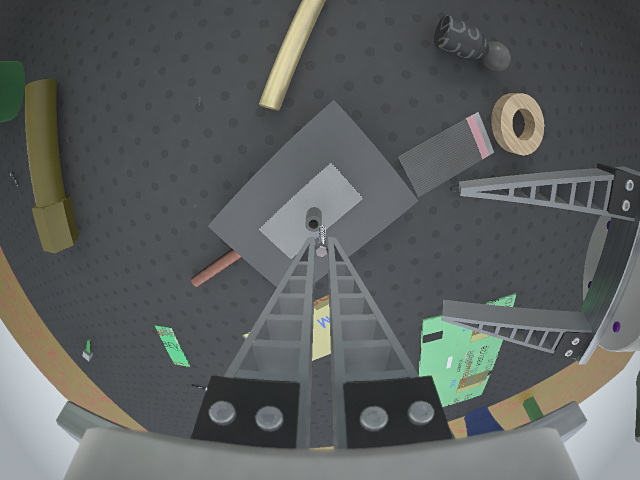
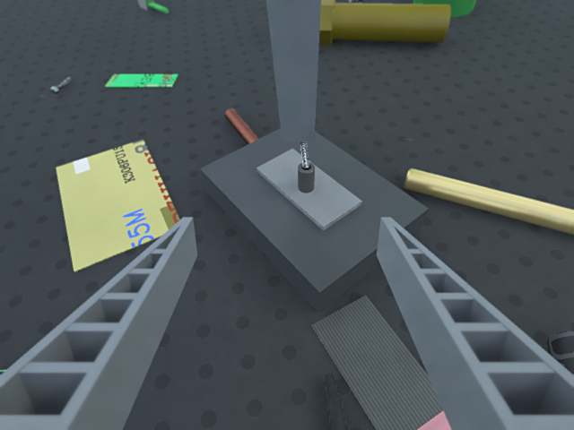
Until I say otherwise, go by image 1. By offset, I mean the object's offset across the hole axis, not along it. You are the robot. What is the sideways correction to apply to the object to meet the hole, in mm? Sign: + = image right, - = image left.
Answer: -4.0 mm
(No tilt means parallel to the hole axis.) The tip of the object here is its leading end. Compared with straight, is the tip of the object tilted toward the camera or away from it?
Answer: The tip is tilted 5° toward the camera.
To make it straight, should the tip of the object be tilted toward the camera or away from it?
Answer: The tip should be tilted 5° away from the camera.
